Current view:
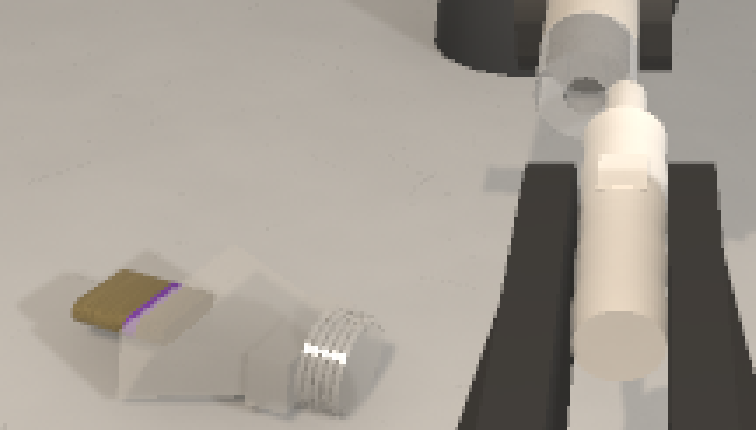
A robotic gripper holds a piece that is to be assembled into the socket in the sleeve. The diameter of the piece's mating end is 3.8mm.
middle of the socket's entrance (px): [585, 95]
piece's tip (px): [626, 96]
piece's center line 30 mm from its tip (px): [619, 330]
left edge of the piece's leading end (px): [606, 95]
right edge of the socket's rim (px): [606, 97]
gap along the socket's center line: 0.27 cm
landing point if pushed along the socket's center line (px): [627, 81]
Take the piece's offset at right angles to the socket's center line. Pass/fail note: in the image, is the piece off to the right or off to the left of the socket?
Off to the right
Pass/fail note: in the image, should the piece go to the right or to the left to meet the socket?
To the left
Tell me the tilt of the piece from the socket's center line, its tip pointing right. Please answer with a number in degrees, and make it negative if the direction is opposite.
0
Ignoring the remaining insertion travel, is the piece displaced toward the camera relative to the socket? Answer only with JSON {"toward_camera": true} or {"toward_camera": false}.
{"toward_camera": true}
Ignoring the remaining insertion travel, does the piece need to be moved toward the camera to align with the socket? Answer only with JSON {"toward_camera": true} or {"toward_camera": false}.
{"toward_camera": false}
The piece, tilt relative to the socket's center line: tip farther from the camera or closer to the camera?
closer
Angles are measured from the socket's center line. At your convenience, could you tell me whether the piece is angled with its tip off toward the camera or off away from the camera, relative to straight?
Toward
